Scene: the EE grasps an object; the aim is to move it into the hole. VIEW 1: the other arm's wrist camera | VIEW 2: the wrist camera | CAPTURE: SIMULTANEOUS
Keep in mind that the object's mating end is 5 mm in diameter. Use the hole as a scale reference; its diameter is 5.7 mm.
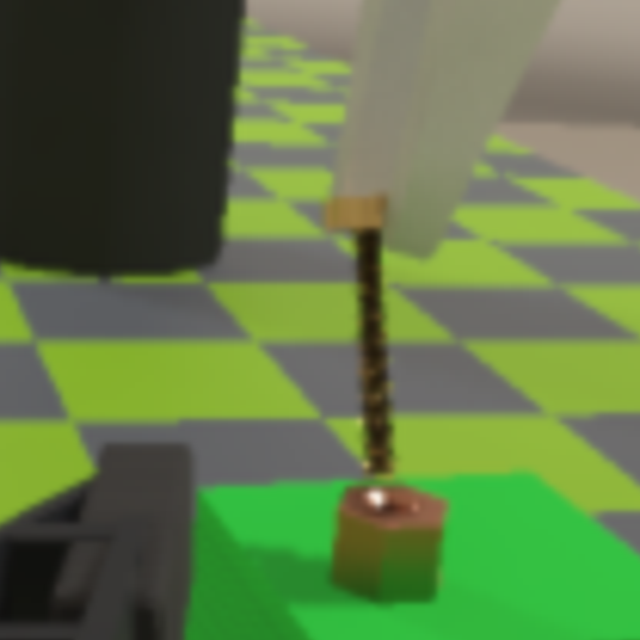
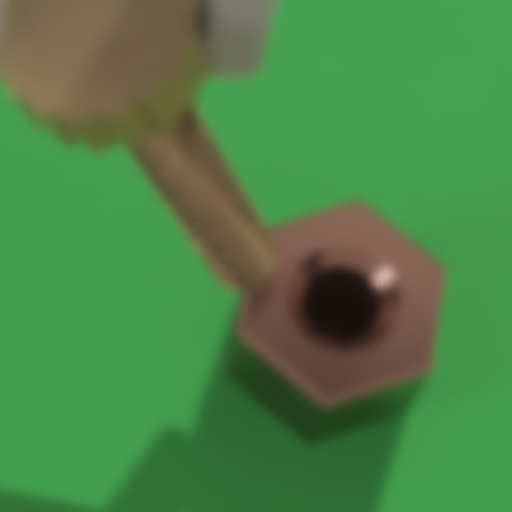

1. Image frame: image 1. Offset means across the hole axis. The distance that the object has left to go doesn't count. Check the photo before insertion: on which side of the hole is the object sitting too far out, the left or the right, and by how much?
The left, 2.2 mm
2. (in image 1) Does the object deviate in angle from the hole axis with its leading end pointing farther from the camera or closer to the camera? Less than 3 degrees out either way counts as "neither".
closer
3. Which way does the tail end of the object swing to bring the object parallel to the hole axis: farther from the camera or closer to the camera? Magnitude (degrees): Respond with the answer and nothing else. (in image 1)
closer, 15 degrees
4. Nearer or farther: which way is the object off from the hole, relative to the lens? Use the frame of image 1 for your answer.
Farther
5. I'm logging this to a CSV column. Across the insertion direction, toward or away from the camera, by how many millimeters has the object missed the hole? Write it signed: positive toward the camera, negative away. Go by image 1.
-6.9
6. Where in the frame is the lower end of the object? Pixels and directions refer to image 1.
(380, 475)
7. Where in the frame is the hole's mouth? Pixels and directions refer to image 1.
(393, 502)
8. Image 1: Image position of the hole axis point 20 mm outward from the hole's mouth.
(409, 355)
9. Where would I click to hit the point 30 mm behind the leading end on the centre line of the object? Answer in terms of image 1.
(368, 252)
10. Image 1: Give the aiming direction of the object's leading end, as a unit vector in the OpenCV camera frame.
[0.05, 0.99, -0.10]
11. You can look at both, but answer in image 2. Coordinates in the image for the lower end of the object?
(246, 261)
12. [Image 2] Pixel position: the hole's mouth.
(343, 298)
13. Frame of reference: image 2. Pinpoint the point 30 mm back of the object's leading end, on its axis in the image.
(130, 78)
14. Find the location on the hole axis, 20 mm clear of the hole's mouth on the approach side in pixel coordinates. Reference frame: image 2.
(385, 191)
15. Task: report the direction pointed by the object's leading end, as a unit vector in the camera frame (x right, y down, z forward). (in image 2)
[0.28, 0.34, 0.90]
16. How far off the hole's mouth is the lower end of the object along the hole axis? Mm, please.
0.8 mm
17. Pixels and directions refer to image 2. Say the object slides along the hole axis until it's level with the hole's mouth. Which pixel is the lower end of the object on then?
(245, 265)
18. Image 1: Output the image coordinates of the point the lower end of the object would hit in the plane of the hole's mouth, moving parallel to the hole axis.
(379, 481)
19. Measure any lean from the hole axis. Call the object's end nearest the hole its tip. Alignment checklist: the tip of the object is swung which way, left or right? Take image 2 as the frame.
right
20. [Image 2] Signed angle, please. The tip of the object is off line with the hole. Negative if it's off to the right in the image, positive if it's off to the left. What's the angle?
-17°
